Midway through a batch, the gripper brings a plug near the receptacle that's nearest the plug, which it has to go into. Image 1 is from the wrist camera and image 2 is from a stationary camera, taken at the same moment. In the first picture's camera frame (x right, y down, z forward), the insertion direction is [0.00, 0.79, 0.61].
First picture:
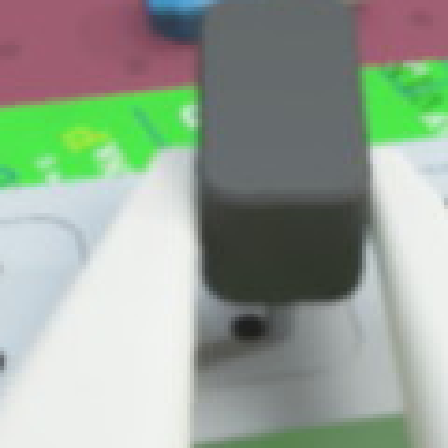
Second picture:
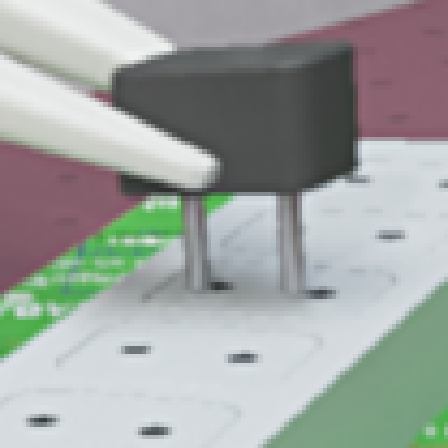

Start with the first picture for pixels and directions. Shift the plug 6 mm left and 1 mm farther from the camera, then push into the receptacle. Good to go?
No. Swing the plug's back end 6° farther from the camera, pivoting on its tip. Twist it 10° counterclockwise, as seen from its back end. Then make that move, and slide it straight in.
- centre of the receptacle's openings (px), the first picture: (236, 281)
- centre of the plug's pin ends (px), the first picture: (278, 279)
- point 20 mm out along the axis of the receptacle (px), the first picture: (237, 183)
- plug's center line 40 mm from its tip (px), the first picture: (280, 90)
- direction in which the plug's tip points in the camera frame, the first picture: [0.02, 0.73, 0.69]
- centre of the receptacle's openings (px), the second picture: (269, 290)
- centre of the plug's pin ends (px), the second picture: (246, 291)
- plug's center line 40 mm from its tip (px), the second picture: (229, 60)
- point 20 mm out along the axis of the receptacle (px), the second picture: (271, 178)
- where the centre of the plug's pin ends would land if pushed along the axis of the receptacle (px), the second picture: (246, 298)
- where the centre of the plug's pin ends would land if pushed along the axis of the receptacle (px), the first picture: (278, 285)
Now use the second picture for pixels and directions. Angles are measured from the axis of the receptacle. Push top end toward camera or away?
toward
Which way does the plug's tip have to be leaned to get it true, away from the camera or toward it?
Away
